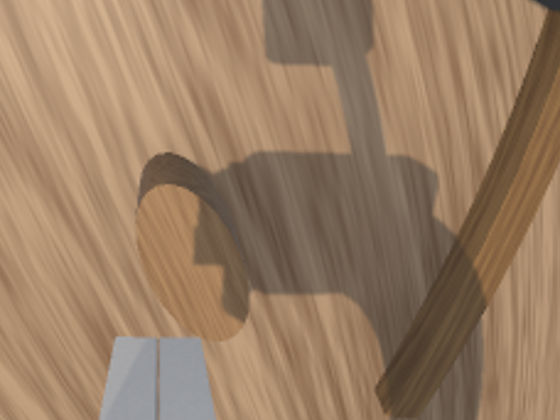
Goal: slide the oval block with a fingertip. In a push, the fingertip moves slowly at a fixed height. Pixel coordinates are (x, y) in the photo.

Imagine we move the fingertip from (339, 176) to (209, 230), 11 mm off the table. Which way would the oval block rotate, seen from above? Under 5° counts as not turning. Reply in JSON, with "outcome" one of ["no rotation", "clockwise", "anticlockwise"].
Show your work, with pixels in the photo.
In the photo, it goes mostly left.
The center of mass is at (192, 247). Projected to the push's height, it's at (191, 240).
The push's line passes through the center of mass.
Pushing left, through the center of mass, slides it with almost no turn.
Answer: {"outcome": "no rotation"}
